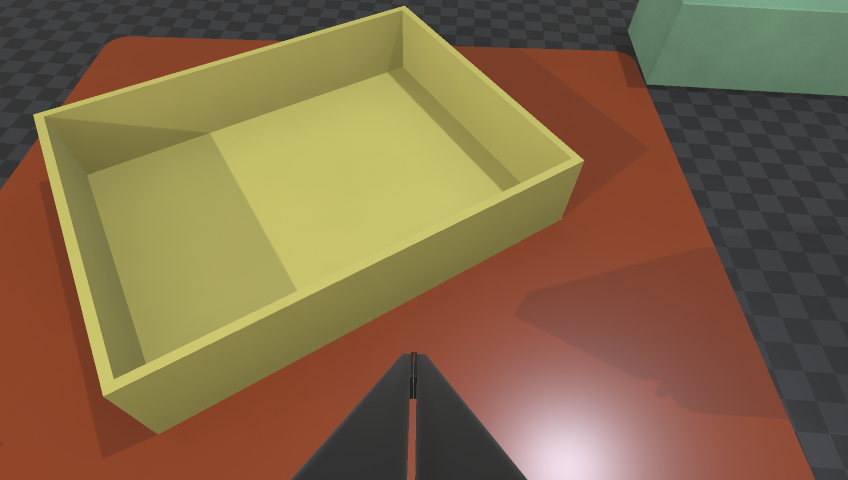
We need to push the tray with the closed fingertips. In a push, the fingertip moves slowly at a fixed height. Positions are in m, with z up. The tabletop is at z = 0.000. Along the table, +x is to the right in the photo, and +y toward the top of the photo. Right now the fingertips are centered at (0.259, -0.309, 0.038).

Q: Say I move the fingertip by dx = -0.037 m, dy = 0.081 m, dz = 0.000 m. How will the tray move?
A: It slides along with almost no turn.

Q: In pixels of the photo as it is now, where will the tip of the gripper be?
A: (332, 187)

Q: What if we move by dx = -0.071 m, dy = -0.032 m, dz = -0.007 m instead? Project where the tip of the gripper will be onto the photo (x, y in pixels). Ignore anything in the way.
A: (185, 467)

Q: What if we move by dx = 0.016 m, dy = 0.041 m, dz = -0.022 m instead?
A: (452, 293)

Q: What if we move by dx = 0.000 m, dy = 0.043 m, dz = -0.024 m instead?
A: (414, 291)

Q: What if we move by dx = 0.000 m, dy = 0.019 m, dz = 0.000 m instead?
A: (414, 312)

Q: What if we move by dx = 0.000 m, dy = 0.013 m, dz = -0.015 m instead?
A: (413, 346)

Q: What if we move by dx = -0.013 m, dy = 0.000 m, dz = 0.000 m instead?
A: (375, 362)
